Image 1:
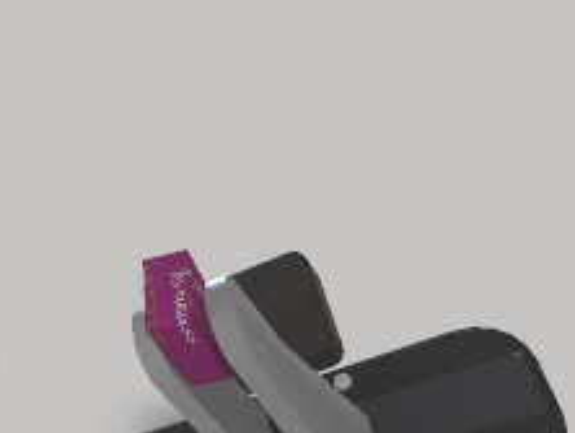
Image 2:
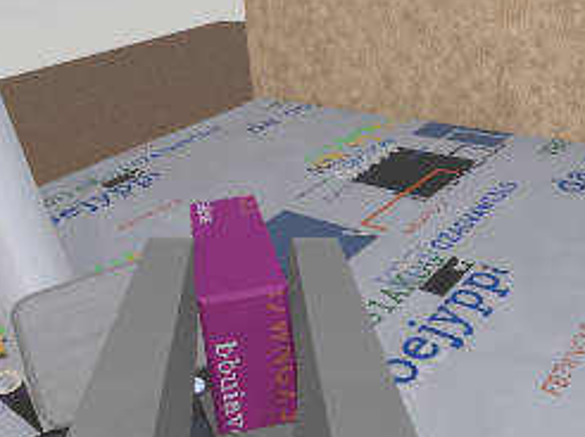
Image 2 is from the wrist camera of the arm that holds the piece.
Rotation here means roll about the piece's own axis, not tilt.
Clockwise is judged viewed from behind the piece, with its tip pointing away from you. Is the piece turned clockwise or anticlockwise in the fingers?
Anticlockwise
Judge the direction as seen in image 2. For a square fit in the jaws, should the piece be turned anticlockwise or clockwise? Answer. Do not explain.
Clockwise
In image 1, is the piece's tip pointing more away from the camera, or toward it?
Toward
